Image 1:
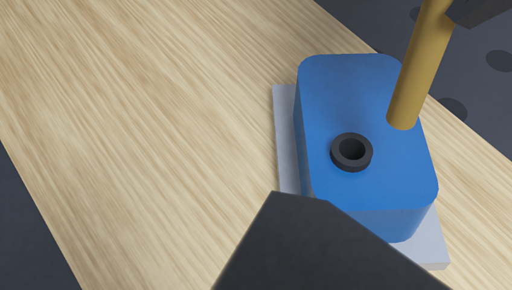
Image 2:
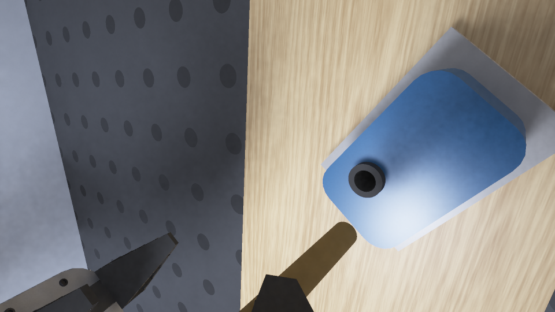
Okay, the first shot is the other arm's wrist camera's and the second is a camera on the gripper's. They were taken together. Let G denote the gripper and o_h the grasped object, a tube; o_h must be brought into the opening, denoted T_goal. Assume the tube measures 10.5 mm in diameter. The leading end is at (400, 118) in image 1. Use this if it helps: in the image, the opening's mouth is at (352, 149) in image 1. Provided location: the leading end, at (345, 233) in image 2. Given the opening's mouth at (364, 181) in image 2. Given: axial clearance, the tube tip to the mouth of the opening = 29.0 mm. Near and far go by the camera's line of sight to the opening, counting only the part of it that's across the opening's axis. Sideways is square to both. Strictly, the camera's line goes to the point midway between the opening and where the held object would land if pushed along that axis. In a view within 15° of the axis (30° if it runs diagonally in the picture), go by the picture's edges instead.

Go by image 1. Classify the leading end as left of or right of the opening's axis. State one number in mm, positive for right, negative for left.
13.4
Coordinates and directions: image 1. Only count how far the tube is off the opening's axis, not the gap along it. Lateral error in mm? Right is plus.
13.4 mm
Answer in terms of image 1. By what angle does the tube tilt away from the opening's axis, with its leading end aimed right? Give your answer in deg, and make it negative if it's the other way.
1
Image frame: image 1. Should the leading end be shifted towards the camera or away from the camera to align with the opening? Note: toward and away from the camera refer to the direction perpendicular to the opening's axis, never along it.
away
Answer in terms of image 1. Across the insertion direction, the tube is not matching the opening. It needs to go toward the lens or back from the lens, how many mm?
Back from the lens, 2.1 mm.
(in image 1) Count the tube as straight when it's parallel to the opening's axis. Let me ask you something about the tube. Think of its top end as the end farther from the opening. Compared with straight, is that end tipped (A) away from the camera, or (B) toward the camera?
A
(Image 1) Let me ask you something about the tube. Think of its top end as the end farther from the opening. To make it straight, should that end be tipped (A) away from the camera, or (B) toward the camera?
B
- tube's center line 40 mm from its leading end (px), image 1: (432, 29)
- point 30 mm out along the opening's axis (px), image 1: (365, 101)
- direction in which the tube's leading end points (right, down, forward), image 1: [-0.01, 0.61, 0.79]
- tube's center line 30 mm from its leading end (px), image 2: (309, 269)
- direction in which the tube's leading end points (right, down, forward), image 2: [0.58, -0.22, 0.79]
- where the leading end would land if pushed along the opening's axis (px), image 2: (370, 207)
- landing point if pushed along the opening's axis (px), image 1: (383, 163)
